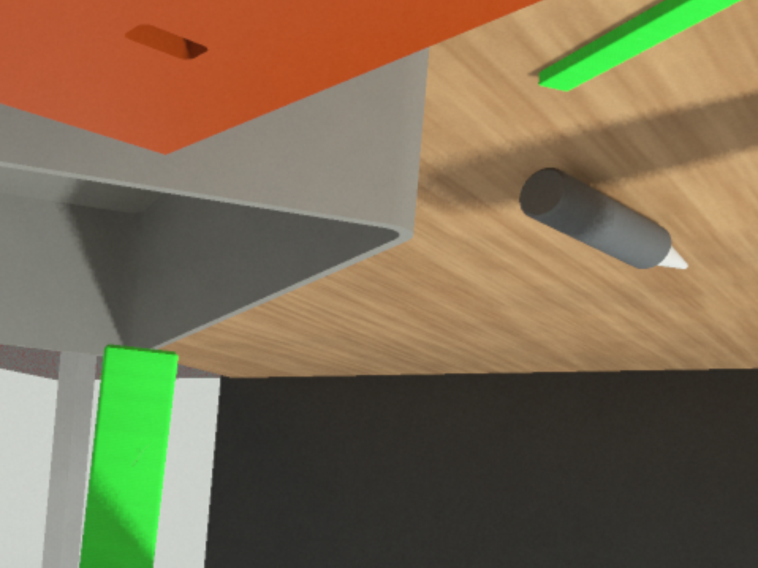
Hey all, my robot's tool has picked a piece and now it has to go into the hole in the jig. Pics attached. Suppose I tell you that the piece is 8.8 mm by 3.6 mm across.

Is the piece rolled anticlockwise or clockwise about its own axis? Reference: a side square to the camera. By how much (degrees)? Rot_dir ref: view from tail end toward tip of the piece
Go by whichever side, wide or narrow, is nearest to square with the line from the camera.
clockwise, 2°
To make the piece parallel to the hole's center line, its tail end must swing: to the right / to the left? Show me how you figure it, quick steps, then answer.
Tip at (141, 348)
20 mm back along its center line: (121, 515)
If it were straight, that would be at (126, 515)
The difference has a component of 4.7 px to the left
At about 8.37 px/mm, that's 4.7 / 8.37 = 0.6 mm
Its tail end leans asin(0.6 / 20) = 2° that way, so its tip points to the right
Final answer: right
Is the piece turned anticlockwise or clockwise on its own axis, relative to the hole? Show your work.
Across its tip, its midline runs from (108, 345) to (174, 352)
Matched to the hole, that would run from (113, 343) to (167, 353)
So it's rolled about 32° anticlockwise
Final answer: anticlockwise
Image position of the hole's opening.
(166, 42)
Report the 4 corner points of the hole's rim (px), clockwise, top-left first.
(120, 36), (143, 22), (212, 48), (187, 61)
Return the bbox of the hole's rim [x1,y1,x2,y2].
[120, 22, 212, 61]
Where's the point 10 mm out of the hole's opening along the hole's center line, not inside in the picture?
(159, 125)
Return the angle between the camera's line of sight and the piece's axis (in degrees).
84°
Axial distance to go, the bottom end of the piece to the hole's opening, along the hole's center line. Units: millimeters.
36.9 mm
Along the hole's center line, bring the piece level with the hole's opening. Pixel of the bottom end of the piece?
(168, 42)
